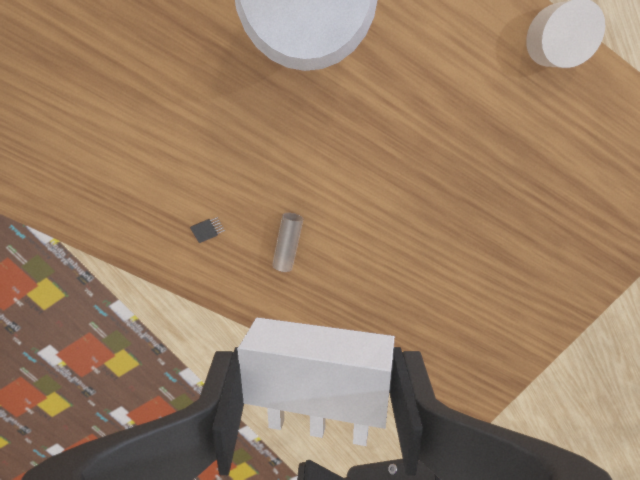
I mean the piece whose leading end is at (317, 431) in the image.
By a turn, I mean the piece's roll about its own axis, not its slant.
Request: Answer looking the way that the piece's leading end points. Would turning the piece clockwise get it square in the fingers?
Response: no
